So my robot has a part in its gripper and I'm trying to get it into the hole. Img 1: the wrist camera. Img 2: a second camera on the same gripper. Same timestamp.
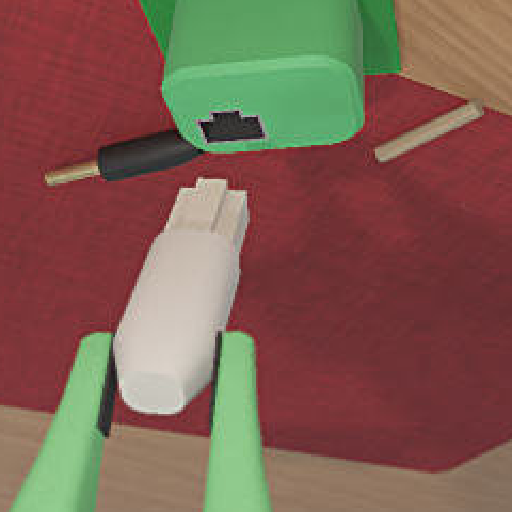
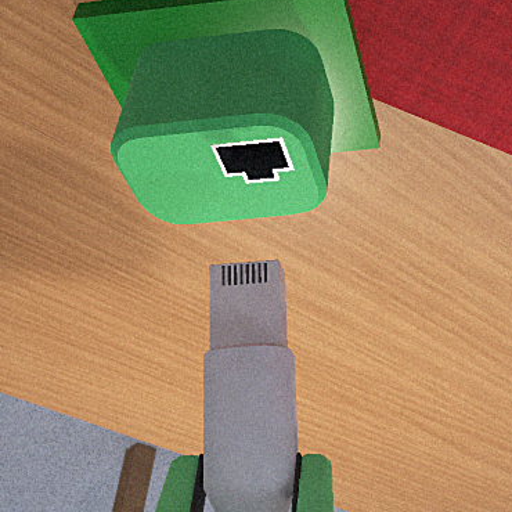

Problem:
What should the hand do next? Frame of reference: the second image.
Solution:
Tilt the part's back end 9° left and 17° to the near side, pivoting on its tip. Twist it 8° counterclockwise, as seen from its back end. Shift the part 0.2 cm left and 0.5 cm to the near side. Then push it straight in.
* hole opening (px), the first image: (232, 129)
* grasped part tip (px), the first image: (215, 203)
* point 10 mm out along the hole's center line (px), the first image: (228, 171)
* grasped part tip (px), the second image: (248, 268)
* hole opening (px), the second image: (253, 157)
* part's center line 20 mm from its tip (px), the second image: (250, 383)
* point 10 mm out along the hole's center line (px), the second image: (246, 198)
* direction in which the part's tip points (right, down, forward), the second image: [-0.09, -0.95, 0.31]
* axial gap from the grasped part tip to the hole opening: 2.1 cm
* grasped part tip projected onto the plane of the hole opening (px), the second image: (261, 179)
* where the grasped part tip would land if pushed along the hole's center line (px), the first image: (225, 111)
